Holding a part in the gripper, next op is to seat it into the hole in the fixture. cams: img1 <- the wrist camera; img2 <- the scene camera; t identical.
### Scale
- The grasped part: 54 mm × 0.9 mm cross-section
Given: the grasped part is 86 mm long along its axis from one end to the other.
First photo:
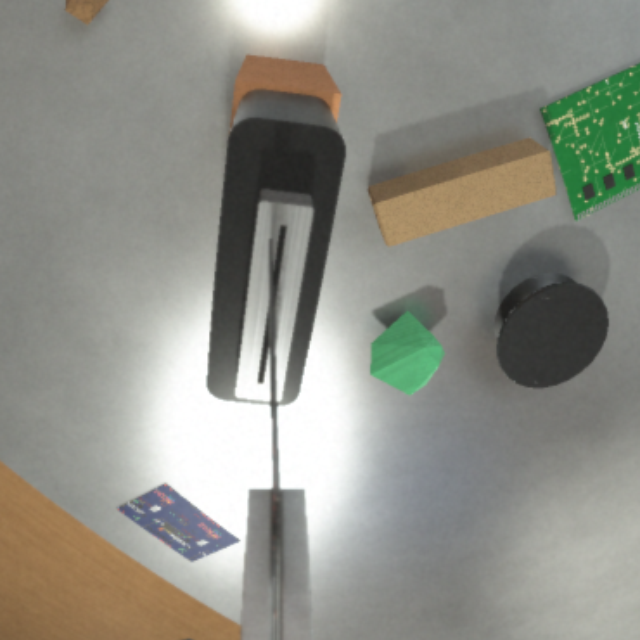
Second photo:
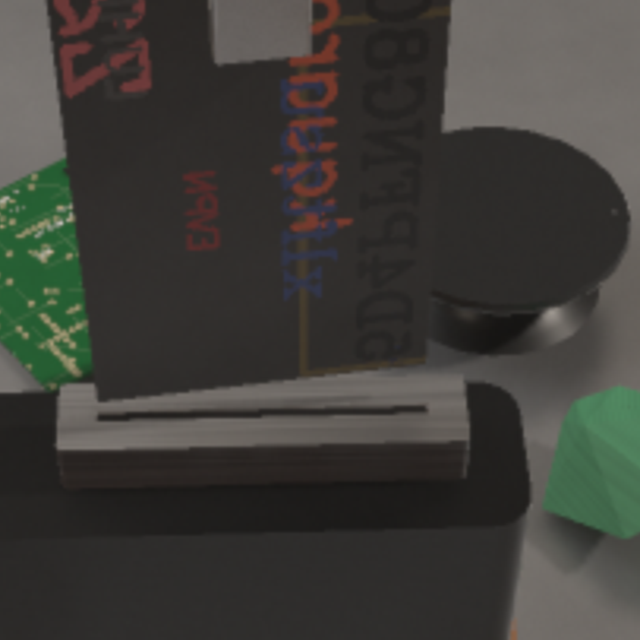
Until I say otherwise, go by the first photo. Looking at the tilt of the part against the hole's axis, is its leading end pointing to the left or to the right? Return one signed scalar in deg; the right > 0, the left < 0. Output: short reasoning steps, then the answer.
Leading end at (270, 325)
50 mm back along its center line: (274, 451)
If it were straight, that would be at (268, 451)
The difference has a component of 5.2 px to the right
At about 4.66 px/mm, that's 5.2 / 4.66 = 1.1 mm
Its back end leans asin(1.1 / 50) = 1° that way, so its leading end points to the left
Answer: -1
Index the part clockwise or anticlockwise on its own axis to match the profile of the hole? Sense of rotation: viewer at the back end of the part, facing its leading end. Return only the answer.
Clockwise
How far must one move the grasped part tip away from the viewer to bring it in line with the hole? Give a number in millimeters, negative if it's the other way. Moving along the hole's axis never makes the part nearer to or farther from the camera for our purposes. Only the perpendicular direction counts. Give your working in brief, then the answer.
The first photo: leading end at (270, 325), hole at (270, 311)
The second photo: leading end at (263, 382), hole at (263, 412)
Let g be the gap along the axis, d the offset away from the first photo's camera, and s the offset to the right in the first photo
s ≈ 0.0 mm
In the first photo it looks 3.8 mm out along the axis: 0.52 g + 0.85 d = 3.8
In the second photo it looks 4.8 mm out along the axis: 0.68 g + 0.08 d + 0.73 s = 4.8
Solving: g = 7.0 mm, d = 0.2 mm
Answer: -0.2
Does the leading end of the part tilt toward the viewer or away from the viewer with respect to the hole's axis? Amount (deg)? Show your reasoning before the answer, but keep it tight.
If it were straight, the part would be seen about 33° from end-on
It's seen about 33° from end-on
Its back end leans 33 - 33 = 0°
Answer: 0 deg
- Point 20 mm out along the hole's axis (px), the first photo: (270, 351)
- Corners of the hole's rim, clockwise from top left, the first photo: (280, 227), (286, 228), (263, 383), (257, 382)
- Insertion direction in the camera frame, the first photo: [0.00, -0.50, 0.87]
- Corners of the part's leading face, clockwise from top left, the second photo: (105, 398), (416, 362), (417, 366), (106, 402)
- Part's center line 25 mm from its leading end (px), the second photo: (259, 265)
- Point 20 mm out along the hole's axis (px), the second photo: (261, 325)
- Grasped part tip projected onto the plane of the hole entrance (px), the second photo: (263, 411)
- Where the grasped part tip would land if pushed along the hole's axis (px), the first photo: (271, 311)
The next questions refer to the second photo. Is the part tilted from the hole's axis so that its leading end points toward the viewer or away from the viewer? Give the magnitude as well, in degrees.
1 deg toward
